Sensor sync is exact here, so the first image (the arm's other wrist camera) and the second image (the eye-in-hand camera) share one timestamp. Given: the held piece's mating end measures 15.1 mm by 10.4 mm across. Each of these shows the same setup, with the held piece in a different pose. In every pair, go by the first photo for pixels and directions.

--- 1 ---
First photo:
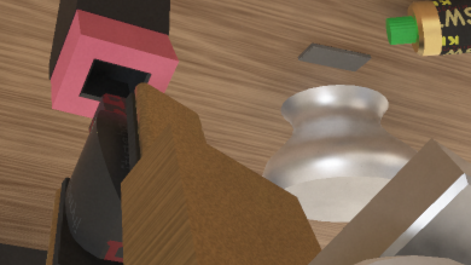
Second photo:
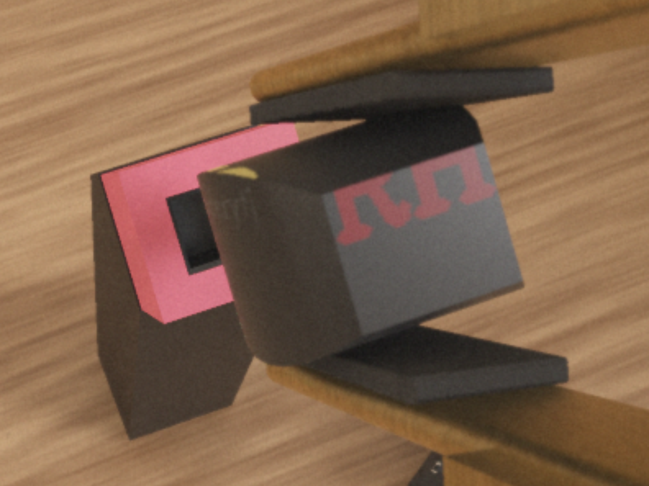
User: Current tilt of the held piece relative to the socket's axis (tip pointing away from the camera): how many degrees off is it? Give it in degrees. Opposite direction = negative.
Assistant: 0
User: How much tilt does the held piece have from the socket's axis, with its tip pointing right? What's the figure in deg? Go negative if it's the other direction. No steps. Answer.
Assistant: 0
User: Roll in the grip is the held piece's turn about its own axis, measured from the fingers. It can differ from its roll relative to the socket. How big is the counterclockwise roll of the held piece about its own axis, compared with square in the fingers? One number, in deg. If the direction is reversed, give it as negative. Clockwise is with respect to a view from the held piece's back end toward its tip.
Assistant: 14
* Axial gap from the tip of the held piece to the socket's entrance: 12 mm

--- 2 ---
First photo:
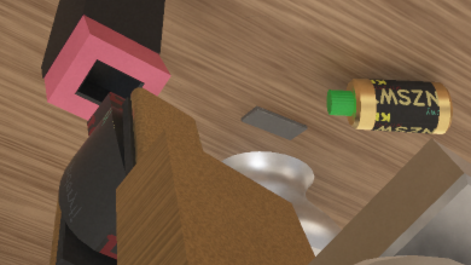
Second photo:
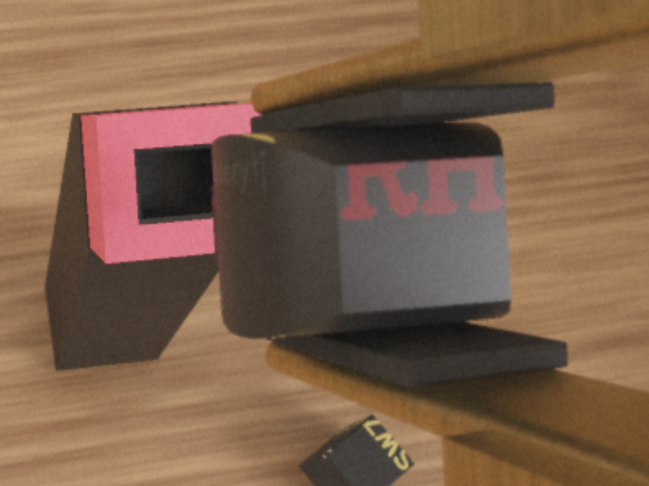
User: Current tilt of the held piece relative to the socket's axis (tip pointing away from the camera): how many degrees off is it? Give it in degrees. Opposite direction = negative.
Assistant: -4
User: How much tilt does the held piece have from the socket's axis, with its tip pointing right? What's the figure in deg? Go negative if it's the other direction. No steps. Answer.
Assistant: 4
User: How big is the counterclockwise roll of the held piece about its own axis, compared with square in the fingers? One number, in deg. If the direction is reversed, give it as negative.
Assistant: 0
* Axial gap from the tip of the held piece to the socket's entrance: 22 mm

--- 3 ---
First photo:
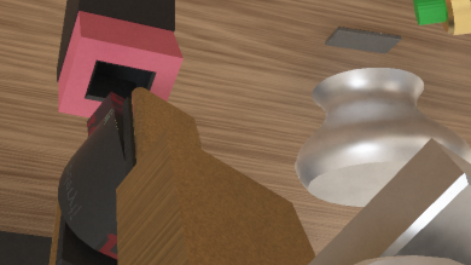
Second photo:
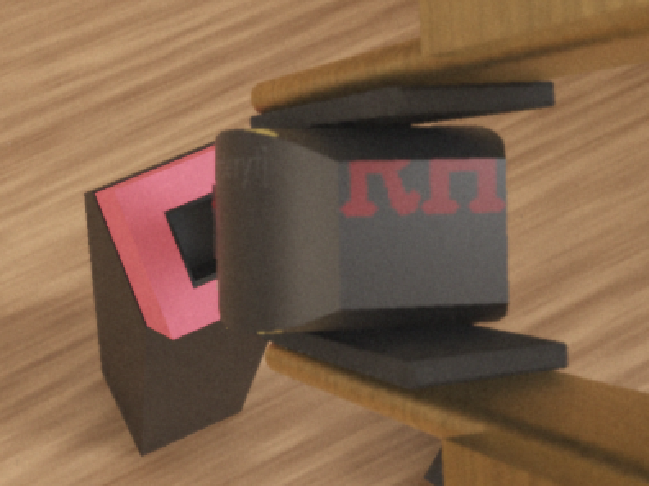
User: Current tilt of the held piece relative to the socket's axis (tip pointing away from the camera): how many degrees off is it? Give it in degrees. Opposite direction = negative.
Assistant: 0
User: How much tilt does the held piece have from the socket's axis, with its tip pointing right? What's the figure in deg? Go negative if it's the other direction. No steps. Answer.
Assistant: -2
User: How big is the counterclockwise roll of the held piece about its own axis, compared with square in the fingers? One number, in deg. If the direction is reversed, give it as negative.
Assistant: -2
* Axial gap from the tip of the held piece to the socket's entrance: 10 mm
